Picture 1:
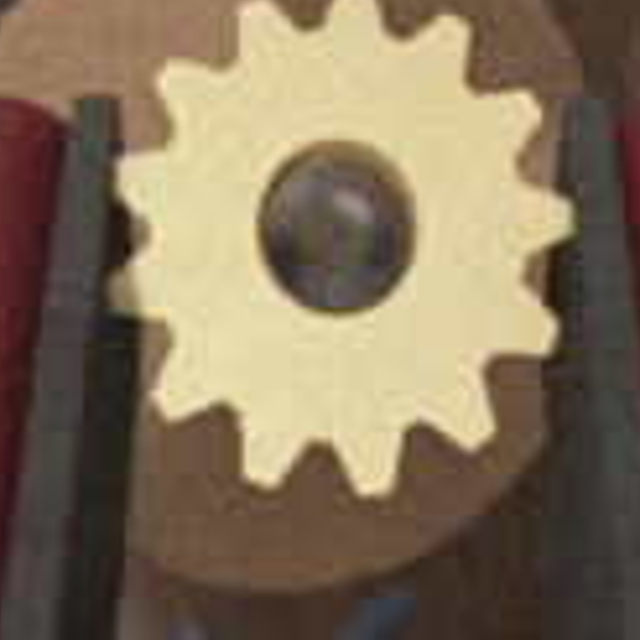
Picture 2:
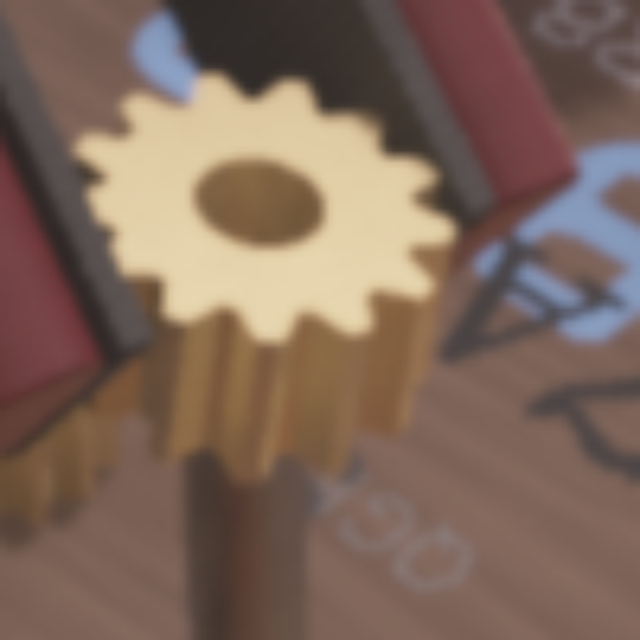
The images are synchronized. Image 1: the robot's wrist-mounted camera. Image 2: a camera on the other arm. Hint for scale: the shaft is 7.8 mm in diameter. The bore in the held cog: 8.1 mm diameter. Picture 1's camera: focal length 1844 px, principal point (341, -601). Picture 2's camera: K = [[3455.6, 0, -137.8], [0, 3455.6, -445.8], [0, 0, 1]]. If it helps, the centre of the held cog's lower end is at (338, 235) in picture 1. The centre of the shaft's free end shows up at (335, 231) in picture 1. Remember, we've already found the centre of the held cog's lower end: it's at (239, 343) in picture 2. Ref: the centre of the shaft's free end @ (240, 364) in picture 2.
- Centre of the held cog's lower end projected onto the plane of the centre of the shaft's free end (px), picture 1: (335, 233)
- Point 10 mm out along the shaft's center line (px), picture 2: (237, 238)
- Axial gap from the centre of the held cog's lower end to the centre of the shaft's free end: 1.6 mm
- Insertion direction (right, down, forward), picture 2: [0.07, 0.87, 0.49]
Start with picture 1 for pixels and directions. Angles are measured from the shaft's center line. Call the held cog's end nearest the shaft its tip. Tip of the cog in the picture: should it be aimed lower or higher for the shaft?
higher
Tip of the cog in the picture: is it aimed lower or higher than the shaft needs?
lower
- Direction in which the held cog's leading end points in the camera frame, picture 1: [0.00, 0.45, 0.89]
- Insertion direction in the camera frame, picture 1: [-0.09, 0.36, 0.93]
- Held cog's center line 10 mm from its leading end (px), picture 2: (257, 221)
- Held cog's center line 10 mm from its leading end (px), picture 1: (337, 227)
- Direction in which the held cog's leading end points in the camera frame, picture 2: [-0.05, 0.85, 0.53]
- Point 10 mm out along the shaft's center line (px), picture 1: (352, 244)
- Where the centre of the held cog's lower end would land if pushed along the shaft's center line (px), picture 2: (239, 363)
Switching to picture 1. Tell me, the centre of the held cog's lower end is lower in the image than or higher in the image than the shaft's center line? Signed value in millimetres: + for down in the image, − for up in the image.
0.1
